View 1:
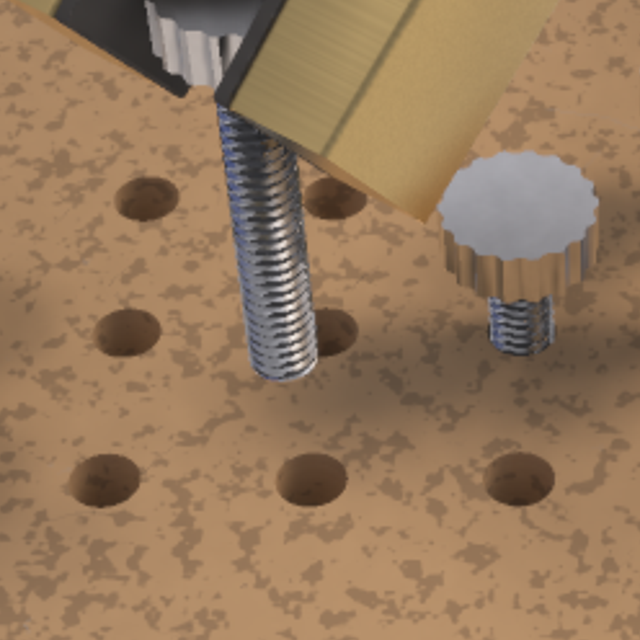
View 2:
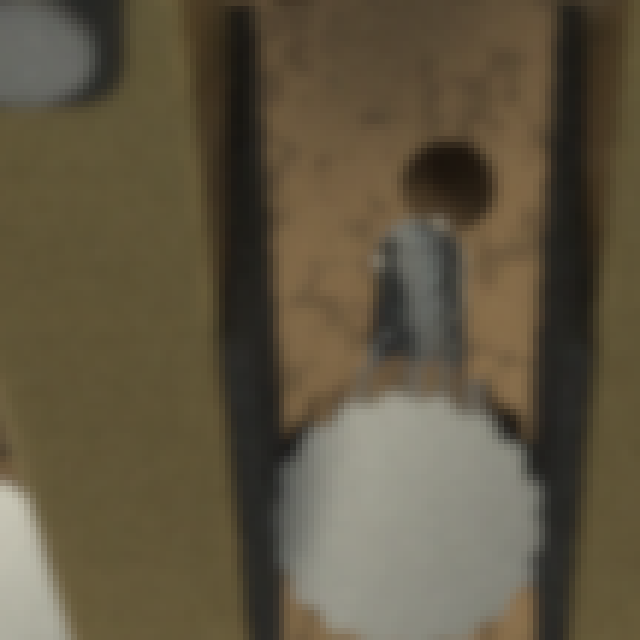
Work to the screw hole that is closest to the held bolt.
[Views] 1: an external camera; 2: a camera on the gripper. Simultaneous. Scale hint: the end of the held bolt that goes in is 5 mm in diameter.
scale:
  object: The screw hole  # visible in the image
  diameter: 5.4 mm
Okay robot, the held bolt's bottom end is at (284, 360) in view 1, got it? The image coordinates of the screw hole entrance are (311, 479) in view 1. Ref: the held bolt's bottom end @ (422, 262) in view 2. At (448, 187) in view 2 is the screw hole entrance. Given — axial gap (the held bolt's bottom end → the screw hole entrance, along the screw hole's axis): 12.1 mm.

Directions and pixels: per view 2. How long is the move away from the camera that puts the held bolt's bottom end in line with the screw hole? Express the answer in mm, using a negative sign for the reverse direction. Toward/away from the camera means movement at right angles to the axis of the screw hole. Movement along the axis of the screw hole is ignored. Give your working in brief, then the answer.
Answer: View 2: leading end at (422, 262), screw hole at (448, 187)
View 1: leading end at (284, 360), screw hole at (311, 479)
Let g be the gap along the axis, d the offset away from view 2's camera, and s the offset to the right in view 2
s ≈ -1.2 mm
In view 2 it looks 3.8 mm out along the axis: 0.3 g + 0.95 d + 0.01 s = 3.8
In view 1 it looks 8.7 mm out along the axis: 0.67 g - 0.51 d - 0.54 s = 8.7
Solving: g = 12.2 mm, d = 0.2 mm
So: -0.2
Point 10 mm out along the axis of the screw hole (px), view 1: (300, 386)
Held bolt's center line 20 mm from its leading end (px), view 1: (259, 148)
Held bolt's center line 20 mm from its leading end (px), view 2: (414, 405)
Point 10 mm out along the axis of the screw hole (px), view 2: (446, 247)
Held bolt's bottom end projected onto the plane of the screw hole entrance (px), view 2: (426, 188)
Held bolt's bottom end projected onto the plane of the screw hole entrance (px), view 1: (297, 473)
